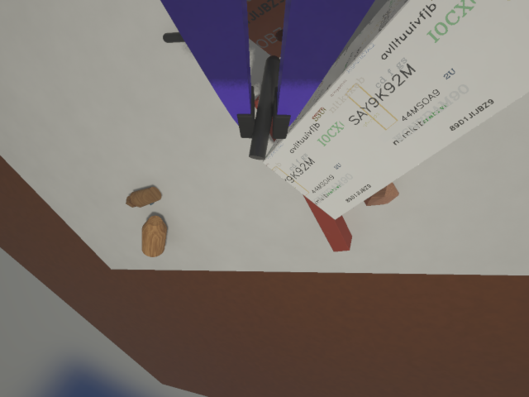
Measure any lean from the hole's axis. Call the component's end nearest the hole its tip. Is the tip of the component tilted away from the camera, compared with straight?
No
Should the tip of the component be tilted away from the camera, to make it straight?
Yes
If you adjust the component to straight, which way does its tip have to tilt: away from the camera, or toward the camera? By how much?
Away from the camera, 6 degrees
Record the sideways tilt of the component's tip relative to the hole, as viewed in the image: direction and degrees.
Right, 9°
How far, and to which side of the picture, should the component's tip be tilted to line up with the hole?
9° to the left
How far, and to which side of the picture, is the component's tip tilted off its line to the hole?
9° to the right
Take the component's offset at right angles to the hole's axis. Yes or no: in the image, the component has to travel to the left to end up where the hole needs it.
No
